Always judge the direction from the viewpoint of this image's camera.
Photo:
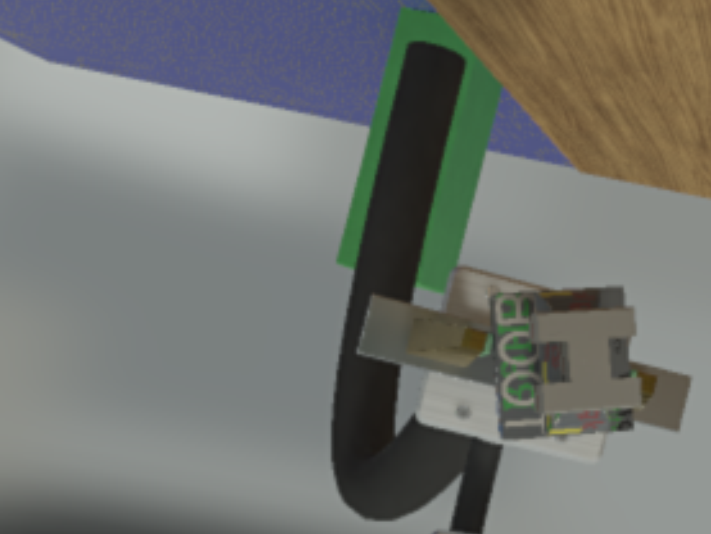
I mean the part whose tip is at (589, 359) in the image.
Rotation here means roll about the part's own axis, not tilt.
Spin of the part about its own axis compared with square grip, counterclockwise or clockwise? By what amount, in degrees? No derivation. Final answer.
18° counterclockwise
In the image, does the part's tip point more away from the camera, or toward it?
Toward
